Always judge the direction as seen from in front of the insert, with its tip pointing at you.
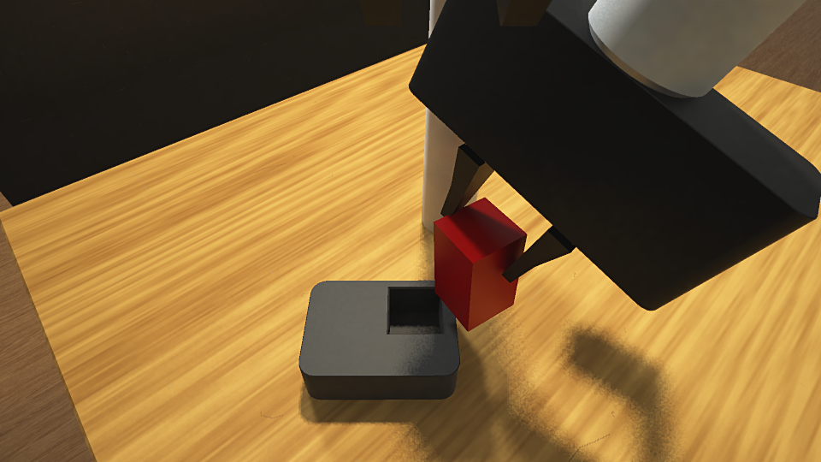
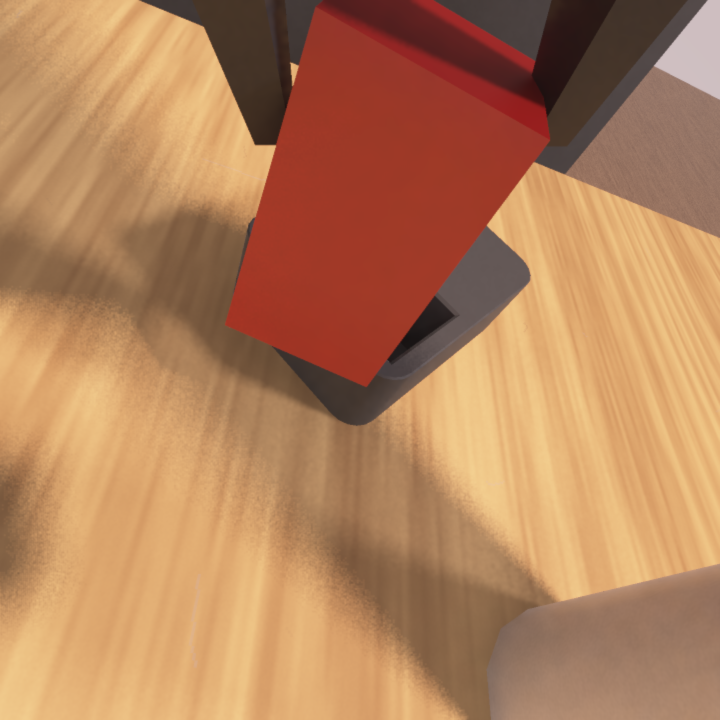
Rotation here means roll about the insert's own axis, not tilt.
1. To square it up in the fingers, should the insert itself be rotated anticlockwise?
no
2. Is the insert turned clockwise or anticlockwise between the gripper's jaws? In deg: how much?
14 deg anticlockwise
